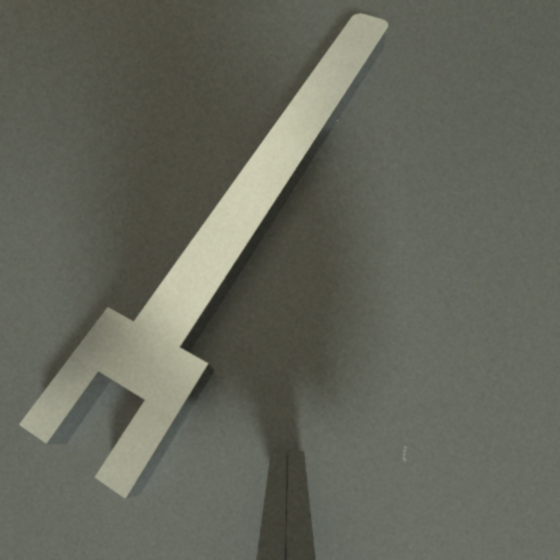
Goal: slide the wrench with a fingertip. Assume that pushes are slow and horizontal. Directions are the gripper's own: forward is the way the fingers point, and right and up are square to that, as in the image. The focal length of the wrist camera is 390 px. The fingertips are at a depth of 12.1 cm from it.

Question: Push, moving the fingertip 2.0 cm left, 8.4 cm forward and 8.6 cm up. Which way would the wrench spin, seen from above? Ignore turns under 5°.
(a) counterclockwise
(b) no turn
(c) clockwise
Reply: b

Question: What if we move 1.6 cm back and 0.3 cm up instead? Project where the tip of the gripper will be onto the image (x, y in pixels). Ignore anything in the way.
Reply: [287, 505]

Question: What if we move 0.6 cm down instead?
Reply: [288, 483]
